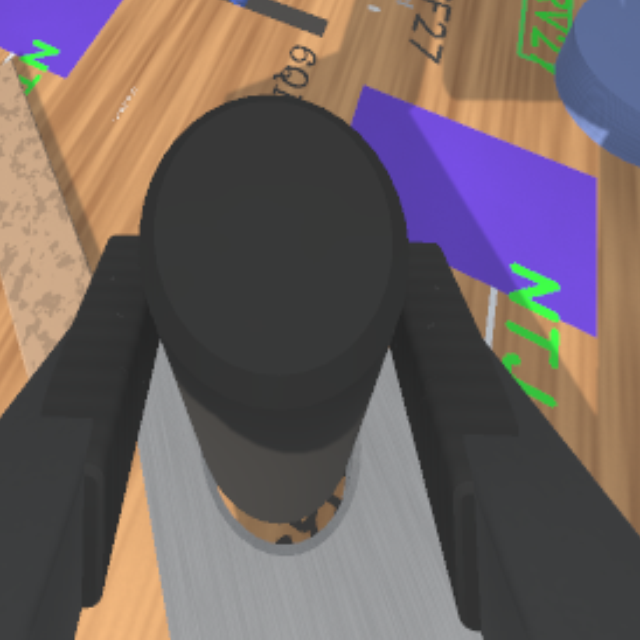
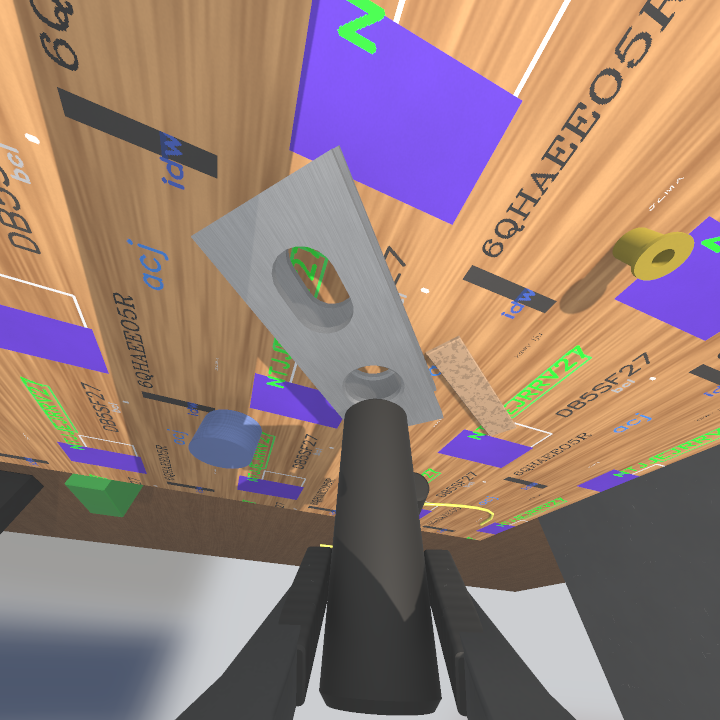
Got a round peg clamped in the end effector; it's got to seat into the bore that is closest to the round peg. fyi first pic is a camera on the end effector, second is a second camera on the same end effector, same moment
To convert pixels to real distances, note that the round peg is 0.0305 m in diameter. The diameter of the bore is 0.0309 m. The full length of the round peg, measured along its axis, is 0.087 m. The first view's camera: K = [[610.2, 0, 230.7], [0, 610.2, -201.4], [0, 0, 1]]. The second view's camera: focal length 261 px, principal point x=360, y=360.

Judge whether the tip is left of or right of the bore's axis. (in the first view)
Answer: Left

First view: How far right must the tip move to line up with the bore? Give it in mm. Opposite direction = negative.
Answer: +1.0
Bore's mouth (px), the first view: x=279, y=428
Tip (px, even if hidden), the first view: x=274, y=404
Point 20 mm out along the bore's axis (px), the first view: x=279, y=405
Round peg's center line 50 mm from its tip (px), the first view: x=273, y=321
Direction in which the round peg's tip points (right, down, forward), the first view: [0.04, 0.82, 0.58]
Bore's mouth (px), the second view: x=373, y=388
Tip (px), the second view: x=375, y=416
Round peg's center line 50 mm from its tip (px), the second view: x=377, y=533
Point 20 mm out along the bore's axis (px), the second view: x=373, y=418
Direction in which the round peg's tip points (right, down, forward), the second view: [0.03, -0.66, 0.75]
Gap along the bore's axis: 18.0 mm
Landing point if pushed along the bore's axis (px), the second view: x=375, y=388
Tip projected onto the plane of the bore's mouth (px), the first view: x=274, y=424
